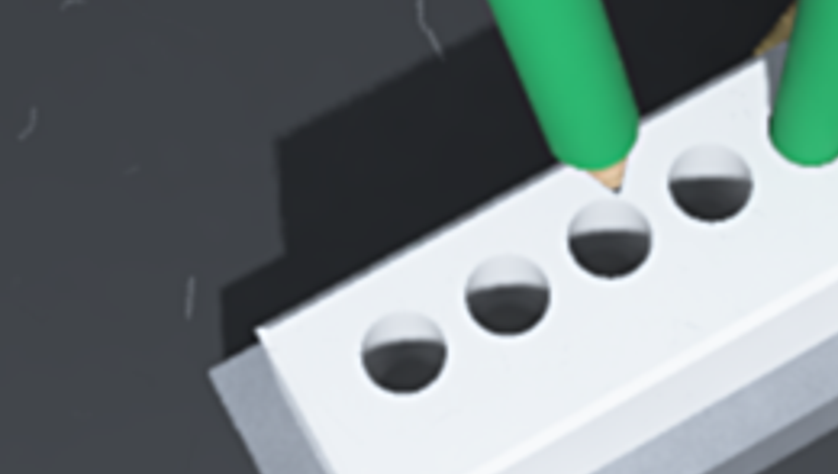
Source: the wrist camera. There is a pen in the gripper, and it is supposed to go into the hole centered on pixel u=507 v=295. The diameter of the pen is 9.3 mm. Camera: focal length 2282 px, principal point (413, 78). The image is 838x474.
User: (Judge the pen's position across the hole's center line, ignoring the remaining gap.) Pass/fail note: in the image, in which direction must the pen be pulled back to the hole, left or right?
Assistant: Left
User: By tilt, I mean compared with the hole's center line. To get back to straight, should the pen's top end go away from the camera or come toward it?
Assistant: Toward
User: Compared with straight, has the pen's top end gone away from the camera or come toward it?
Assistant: Away
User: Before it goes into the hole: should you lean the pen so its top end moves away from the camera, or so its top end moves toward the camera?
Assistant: toward
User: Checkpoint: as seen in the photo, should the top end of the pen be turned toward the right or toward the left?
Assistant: right
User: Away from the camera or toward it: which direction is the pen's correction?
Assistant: Toward the camera.
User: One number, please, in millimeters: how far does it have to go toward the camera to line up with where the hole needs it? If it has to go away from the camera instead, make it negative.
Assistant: +3.5 mm
